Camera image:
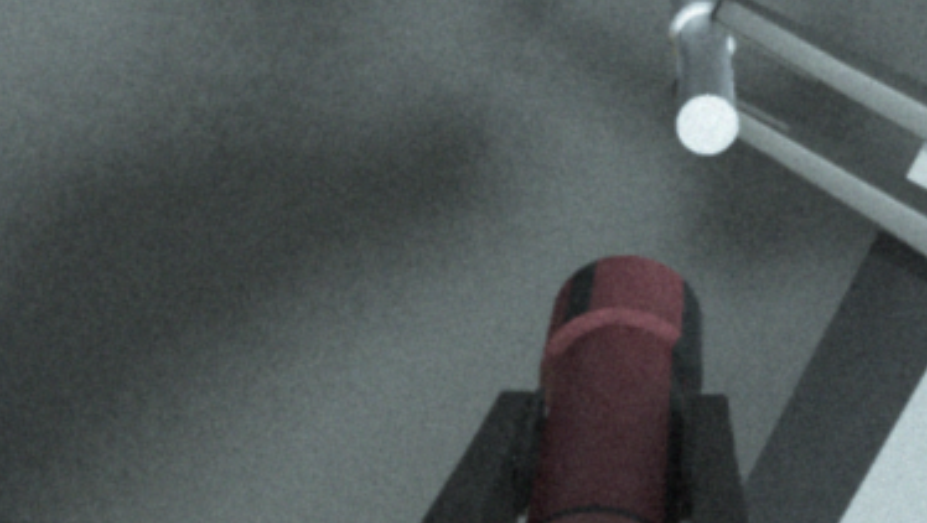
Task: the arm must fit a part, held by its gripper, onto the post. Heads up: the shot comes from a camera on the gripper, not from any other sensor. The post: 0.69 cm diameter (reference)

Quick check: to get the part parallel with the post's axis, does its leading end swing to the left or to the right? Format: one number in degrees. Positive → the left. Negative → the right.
+1
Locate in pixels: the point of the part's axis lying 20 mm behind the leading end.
(616, 415)
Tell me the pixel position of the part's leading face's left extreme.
(552, 319)
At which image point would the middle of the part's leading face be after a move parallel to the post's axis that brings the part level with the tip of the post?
(630, 286)
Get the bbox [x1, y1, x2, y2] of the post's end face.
[677, 96, 737, 153]
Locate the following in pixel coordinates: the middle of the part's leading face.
(627, 322)
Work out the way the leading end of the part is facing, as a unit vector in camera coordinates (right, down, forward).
[0.01, -0.52, 0.85]
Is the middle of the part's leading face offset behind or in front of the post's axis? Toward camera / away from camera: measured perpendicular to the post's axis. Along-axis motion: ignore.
behind
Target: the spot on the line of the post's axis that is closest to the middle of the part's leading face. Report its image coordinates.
(708, 154)
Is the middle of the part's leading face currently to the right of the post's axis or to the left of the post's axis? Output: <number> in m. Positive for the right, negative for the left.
-0.0086
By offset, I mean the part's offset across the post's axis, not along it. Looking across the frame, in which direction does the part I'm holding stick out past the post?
To the left.
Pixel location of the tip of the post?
(707, 125)
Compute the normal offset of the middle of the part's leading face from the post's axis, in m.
0.0229
